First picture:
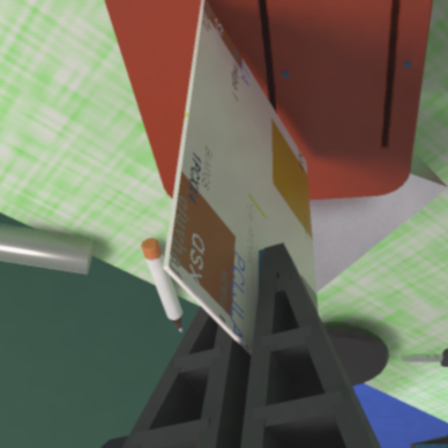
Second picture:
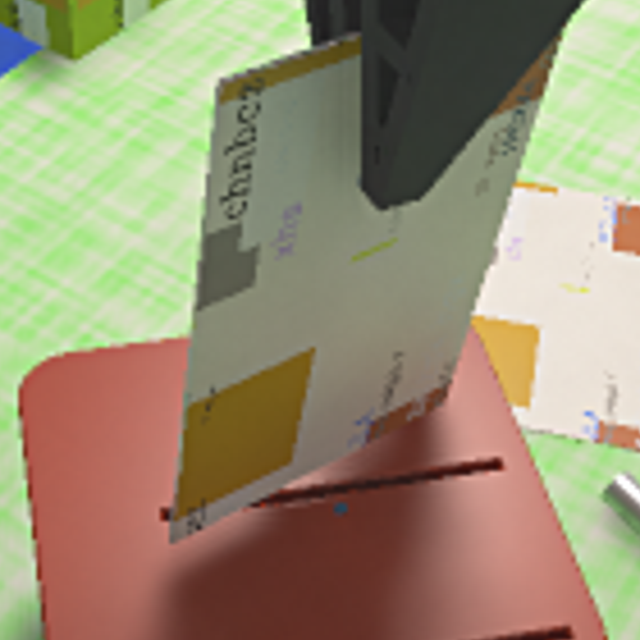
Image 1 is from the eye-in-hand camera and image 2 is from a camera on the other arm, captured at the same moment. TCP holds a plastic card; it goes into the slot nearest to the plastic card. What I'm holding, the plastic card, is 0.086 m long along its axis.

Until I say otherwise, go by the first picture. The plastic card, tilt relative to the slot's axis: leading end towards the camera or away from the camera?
Away
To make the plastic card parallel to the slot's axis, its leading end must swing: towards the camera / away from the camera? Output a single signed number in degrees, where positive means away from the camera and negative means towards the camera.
-5
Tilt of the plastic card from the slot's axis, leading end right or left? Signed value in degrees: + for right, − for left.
-1
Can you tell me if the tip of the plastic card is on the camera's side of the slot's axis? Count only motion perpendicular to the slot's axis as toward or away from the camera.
No
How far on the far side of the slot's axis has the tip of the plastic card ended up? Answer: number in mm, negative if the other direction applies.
3
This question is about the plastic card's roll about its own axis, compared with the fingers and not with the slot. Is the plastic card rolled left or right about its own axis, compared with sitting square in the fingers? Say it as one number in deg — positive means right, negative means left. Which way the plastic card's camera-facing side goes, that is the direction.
-7
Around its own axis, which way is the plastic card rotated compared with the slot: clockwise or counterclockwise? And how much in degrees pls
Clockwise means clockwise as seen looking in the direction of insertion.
Counterclockwise, 24 deg
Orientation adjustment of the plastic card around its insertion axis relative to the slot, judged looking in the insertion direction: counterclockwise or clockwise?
clockwise
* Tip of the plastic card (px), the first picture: [259, 89]
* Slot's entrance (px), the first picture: [269, 74]
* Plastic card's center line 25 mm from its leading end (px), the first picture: [259, 146]
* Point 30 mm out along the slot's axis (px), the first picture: [268, 152]
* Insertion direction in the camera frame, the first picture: [0.01, -0.81, 0.59]
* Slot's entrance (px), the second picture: [334, 488]
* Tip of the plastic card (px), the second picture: [313, 469]
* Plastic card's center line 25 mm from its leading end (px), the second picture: [336, 366]
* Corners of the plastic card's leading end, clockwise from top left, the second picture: [175, 537], [434, 404], [438, 408], [179, 541]
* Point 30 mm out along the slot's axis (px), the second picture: [347, 362]
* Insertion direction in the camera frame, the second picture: [0.00, 0.69, 0.72]
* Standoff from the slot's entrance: 2 mm
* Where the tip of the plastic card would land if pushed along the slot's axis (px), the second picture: [312, 476]
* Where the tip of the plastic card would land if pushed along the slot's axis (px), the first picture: [259, 85]
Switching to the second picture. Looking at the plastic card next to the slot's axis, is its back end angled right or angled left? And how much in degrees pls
Right, 5 deg
